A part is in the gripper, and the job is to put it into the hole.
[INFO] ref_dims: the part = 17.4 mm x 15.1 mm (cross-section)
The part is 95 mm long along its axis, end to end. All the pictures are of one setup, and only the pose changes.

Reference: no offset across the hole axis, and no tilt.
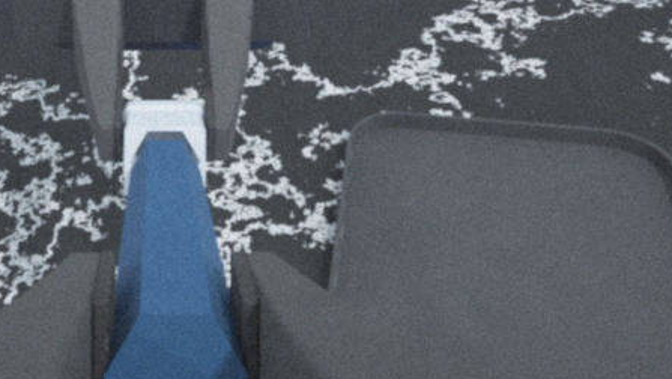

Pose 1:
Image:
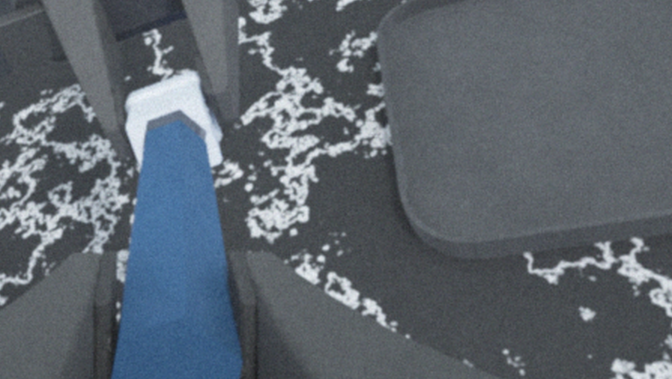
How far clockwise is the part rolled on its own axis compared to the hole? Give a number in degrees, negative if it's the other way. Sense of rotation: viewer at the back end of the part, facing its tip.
0
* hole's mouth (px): (173, 143)

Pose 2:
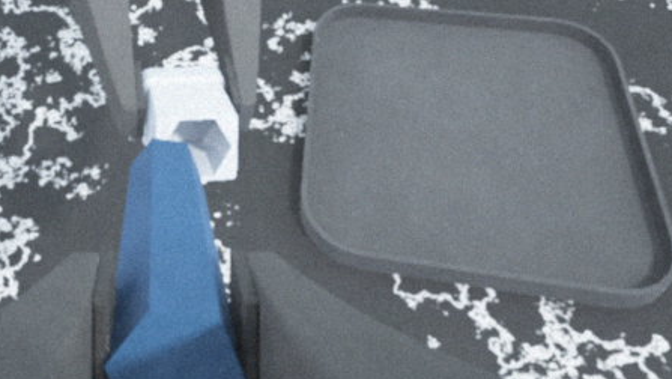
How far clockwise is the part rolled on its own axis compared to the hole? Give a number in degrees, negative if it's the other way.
9
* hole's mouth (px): (197, 148)

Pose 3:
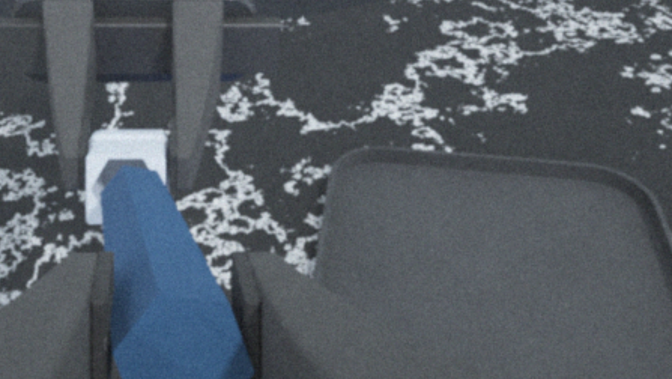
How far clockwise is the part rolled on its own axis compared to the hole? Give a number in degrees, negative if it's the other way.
10
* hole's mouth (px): (125, 189)

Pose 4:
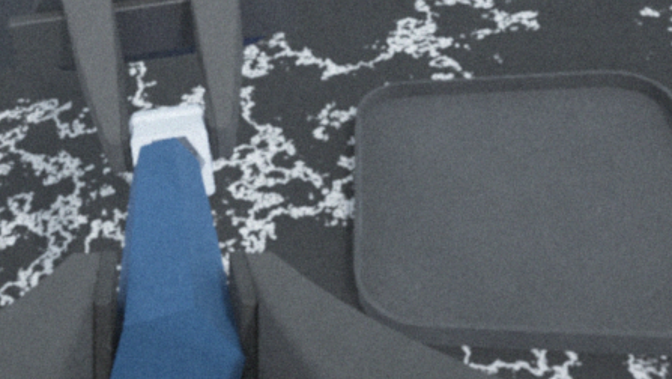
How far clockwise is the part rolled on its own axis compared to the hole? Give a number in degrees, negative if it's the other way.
-7
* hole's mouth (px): (172, 166)

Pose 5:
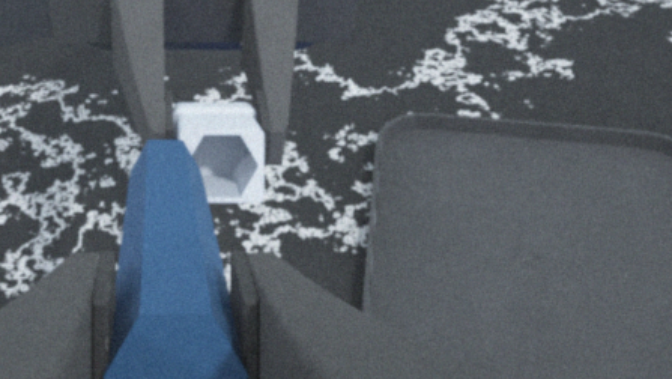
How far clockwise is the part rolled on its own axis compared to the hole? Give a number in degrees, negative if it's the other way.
0
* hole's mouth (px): (222, 166)

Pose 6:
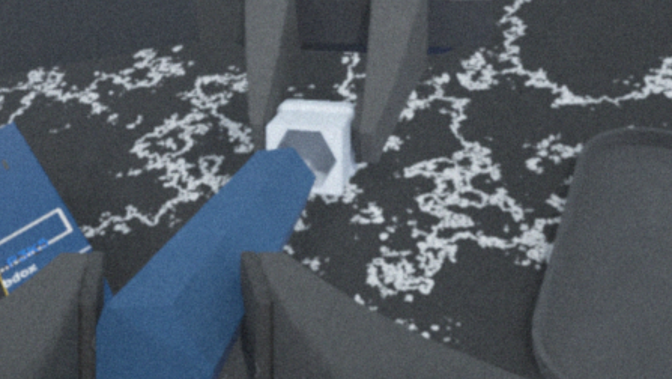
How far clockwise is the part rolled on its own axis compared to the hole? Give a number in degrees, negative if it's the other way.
-10
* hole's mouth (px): (303, 158)
